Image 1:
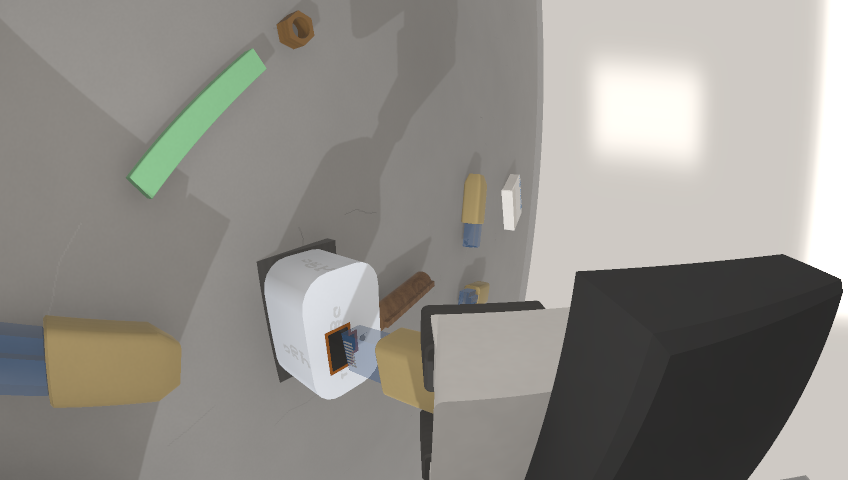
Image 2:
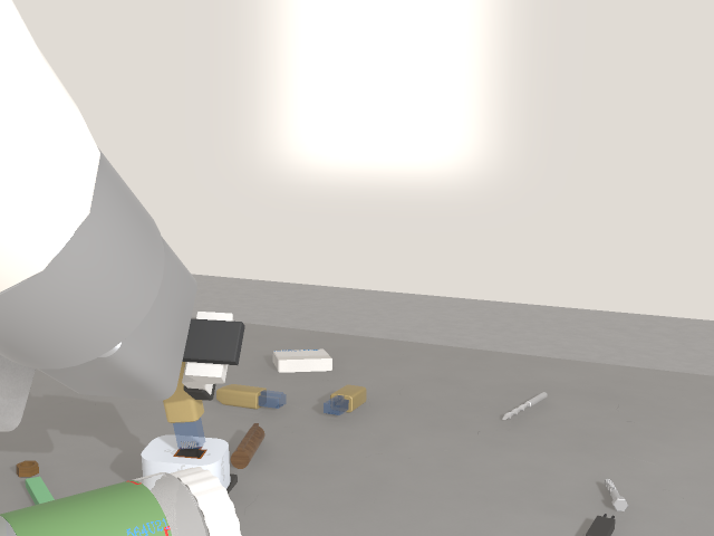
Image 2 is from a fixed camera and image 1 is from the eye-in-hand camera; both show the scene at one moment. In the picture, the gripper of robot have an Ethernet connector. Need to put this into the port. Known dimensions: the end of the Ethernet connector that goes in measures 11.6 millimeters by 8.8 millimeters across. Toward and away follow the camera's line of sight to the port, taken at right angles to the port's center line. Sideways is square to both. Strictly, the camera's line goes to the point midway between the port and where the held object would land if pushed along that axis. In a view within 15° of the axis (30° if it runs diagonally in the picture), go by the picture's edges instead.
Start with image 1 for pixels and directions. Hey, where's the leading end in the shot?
[353, 347]
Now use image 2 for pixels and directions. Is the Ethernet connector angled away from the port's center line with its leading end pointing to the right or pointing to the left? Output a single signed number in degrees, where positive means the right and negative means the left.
8
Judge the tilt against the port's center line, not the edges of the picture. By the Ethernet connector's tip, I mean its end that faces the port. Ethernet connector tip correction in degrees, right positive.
-8
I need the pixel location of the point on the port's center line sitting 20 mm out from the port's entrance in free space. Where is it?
[188, 415]
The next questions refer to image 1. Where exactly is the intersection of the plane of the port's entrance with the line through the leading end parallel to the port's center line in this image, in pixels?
[348, 344]
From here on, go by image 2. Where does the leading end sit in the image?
[192, 445]
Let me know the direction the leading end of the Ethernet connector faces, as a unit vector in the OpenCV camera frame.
[0.14, 0.96, 0.25]
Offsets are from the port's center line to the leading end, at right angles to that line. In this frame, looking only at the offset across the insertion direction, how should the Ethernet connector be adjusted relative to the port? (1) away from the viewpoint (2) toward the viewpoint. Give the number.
2
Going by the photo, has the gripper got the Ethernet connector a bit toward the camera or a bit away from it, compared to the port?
A bit away from the camera, 3 mm.
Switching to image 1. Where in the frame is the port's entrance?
[340, 349]
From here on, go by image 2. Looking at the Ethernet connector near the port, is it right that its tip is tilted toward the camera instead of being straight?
Yes
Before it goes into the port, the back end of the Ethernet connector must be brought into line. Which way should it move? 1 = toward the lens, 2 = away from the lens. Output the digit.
1
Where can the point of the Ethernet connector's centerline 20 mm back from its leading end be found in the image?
[184, 407]
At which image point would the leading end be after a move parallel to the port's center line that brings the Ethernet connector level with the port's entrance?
[192, 449]
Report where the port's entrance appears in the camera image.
[190, 453]
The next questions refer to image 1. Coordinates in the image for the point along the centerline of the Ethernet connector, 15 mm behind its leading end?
[393, 361]
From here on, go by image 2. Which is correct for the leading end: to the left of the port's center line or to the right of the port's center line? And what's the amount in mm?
right, 1 mm
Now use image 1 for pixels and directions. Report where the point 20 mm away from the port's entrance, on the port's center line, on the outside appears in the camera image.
[394, 378]
